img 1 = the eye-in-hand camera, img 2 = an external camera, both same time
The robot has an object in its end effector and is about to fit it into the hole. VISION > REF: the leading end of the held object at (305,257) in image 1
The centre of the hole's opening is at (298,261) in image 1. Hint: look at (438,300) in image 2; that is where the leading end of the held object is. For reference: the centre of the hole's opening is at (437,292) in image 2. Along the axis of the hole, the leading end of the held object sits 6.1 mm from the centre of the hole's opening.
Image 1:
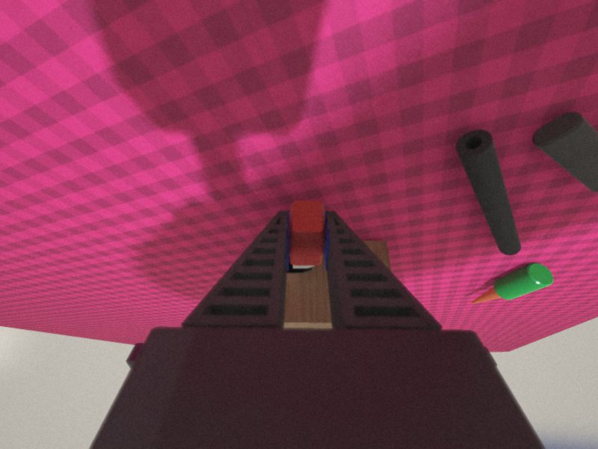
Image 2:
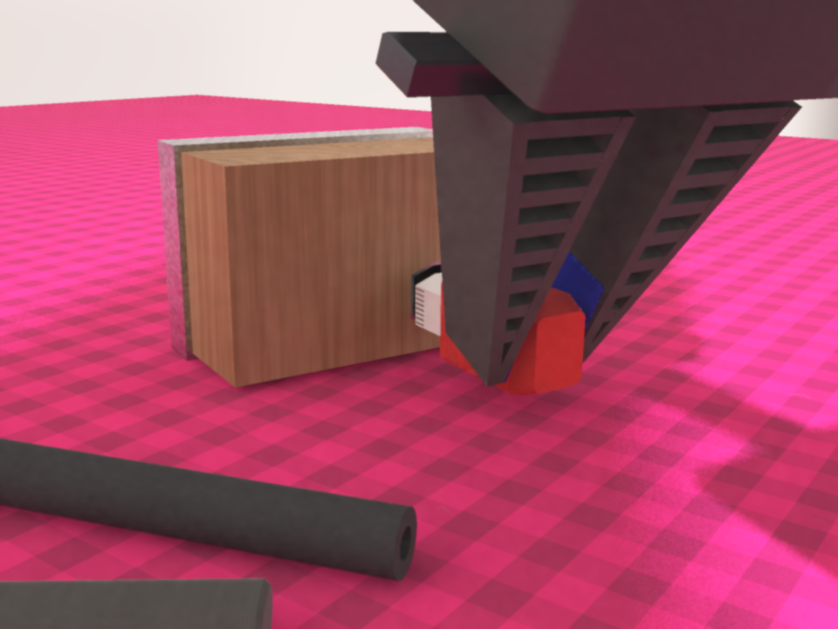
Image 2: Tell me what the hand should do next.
Move the object 1.7 mm up in the image and 3.4 mm away from the camera. Then slide it straight in.
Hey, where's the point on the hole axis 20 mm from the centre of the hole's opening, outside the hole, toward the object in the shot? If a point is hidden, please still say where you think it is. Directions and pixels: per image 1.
(298,246)
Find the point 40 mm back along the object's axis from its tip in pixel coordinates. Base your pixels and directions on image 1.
(307,221)
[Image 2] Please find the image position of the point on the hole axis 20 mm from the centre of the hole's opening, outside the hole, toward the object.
(485,312)
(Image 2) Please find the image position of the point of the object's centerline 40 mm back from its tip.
(544,345)
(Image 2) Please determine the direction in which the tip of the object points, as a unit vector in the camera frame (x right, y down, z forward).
[-0.54, -0.25, 0.81]
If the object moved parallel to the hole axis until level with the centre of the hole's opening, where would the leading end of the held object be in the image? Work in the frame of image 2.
(425,294)
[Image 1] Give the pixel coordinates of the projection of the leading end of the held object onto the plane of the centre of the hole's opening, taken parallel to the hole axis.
(305,261)
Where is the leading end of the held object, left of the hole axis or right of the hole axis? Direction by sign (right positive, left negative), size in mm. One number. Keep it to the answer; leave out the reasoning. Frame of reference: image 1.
+3.8
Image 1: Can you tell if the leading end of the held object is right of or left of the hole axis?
Right
